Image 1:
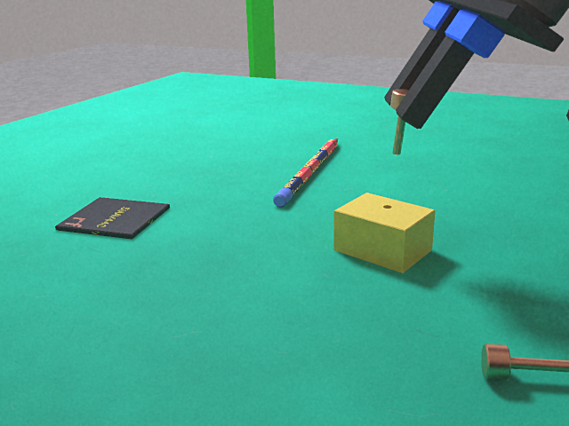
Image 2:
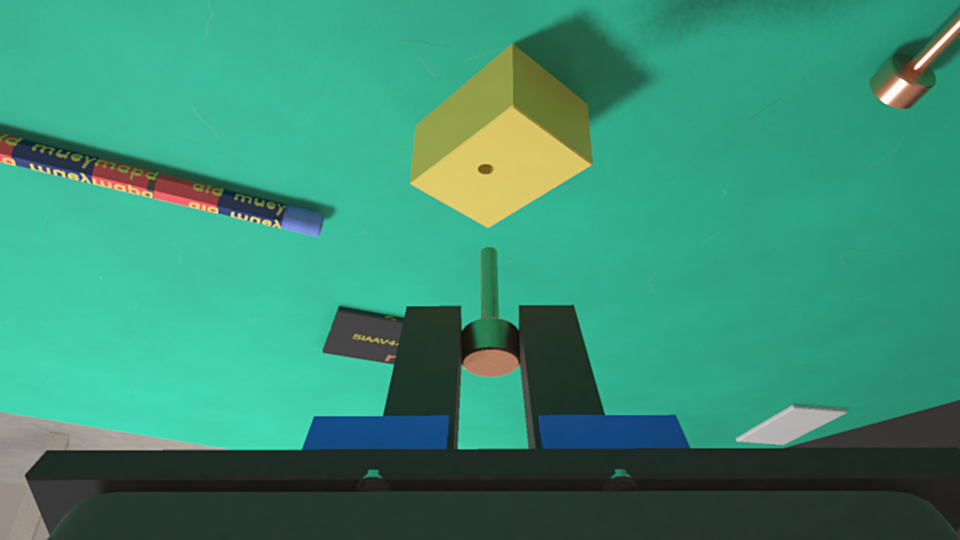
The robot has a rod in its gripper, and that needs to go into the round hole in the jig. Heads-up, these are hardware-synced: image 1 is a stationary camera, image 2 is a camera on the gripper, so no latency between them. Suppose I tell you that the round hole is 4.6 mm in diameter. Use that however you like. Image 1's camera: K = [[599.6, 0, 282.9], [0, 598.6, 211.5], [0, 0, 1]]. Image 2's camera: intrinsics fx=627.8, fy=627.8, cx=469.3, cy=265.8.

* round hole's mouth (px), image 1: (387, 206)
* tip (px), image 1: (396, 153)
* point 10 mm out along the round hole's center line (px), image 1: (388, 189)
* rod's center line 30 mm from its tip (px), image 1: (405, 95)
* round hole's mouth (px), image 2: (485, 169)
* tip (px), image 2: (488, 251)
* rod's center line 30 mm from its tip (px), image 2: (490, 357)
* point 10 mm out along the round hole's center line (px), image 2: (485, 197)
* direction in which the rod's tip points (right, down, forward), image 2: [0.00, -0.79, 0.61]
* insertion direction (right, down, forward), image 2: [0.03, -0.85, 0.53]
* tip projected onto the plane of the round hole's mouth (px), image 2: (490, 162)
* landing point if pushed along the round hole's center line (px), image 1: (393, 207)
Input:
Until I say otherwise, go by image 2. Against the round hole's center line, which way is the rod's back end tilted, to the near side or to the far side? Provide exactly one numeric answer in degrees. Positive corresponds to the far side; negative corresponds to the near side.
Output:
-6
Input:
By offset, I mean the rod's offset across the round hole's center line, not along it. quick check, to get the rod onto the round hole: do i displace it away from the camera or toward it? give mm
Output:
away from the camera, 3.0 mm
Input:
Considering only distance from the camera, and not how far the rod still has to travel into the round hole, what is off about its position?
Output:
It is too close to the camera
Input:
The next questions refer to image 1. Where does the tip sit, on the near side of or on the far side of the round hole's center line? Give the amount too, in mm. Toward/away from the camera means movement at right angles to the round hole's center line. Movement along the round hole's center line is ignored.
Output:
near side, 0.4 mm
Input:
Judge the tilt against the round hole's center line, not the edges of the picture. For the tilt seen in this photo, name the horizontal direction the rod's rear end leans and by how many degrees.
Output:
Right, 6°
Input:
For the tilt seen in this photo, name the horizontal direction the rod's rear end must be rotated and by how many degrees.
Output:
Left, 6°
